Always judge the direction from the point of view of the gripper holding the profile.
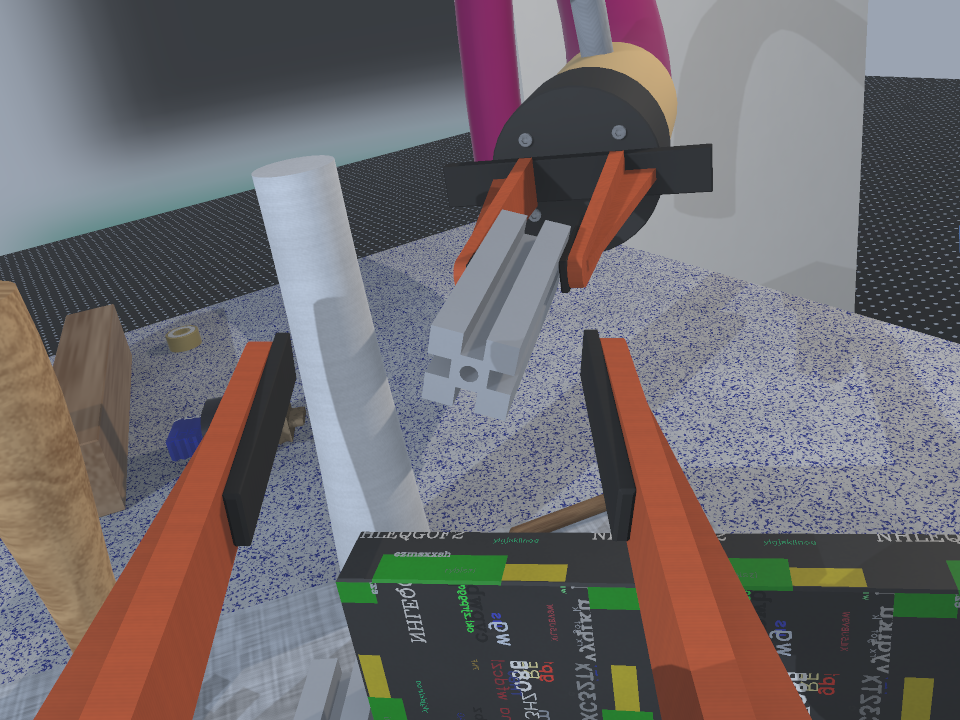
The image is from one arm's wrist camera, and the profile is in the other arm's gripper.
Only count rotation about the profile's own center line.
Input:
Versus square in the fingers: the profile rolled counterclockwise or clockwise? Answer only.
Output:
Counterclockwise
